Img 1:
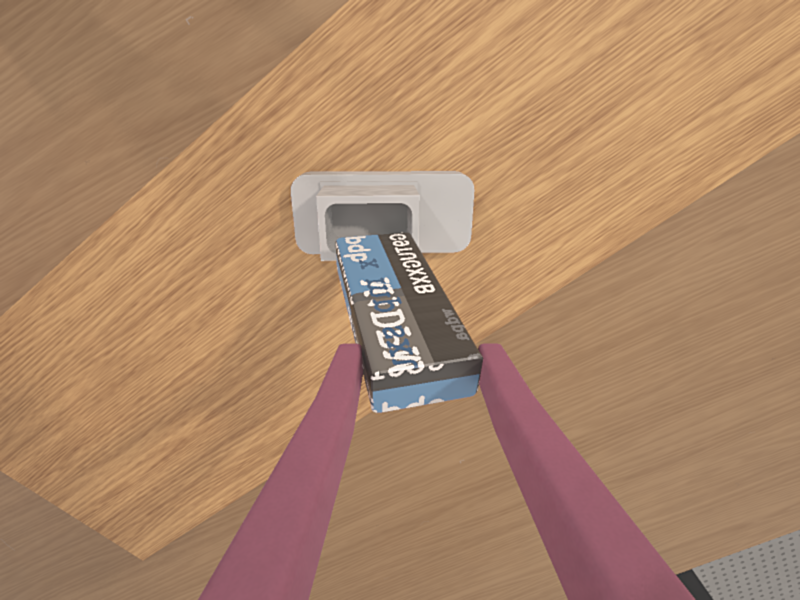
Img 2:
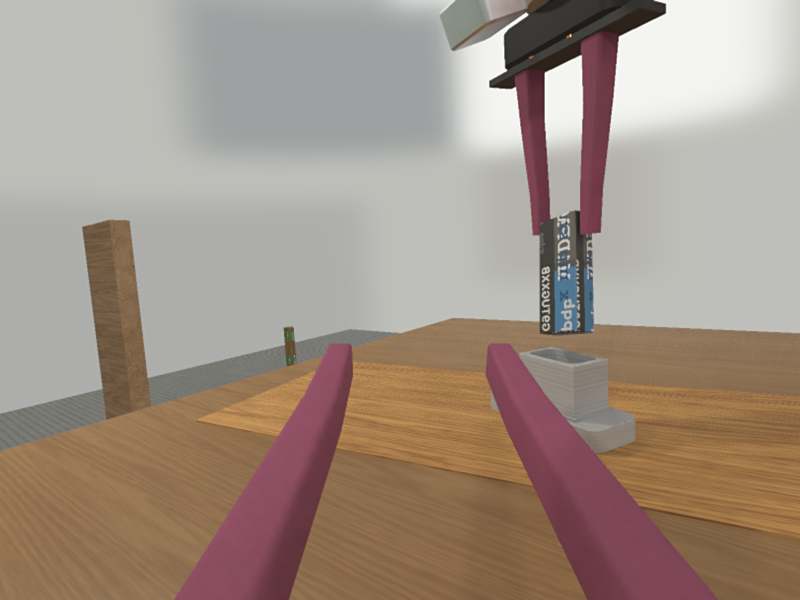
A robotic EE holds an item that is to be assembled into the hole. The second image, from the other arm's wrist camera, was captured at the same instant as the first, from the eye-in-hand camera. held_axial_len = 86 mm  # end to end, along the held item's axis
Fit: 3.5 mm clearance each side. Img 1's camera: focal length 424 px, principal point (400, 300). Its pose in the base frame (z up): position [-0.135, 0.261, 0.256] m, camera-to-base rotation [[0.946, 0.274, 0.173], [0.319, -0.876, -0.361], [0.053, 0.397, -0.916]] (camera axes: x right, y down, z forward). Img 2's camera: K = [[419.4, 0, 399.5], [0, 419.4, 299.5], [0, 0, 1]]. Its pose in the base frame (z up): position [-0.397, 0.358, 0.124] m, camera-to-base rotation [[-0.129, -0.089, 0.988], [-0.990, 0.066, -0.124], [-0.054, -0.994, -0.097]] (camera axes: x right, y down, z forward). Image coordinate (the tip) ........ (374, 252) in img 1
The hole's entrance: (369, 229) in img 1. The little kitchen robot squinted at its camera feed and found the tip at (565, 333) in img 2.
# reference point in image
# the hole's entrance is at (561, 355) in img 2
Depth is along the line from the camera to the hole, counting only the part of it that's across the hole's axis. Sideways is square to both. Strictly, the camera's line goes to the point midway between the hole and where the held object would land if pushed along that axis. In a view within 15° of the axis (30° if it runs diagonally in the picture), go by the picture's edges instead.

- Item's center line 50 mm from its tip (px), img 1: (400, 316)
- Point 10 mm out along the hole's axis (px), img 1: (368, 234)
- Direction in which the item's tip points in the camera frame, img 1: [-0.24, -0.57, 0.78]
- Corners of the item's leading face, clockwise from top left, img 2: (539, 333), (576, 330), (594, 333), (556, 335)
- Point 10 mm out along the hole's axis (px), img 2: (561, 341)
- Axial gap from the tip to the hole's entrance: 1.5 cm
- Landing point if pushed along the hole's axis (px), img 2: (566, 353)
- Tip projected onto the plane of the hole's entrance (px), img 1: (374, 243)
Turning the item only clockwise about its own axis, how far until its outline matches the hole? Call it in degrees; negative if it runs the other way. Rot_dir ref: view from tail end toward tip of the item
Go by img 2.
0.0
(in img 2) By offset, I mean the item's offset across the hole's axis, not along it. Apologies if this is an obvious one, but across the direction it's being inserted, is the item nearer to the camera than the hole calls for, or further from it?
further
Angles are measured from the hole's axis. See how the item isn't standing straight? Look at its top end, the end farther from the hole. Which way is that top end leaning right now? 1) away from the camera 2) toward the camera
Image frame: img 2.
1
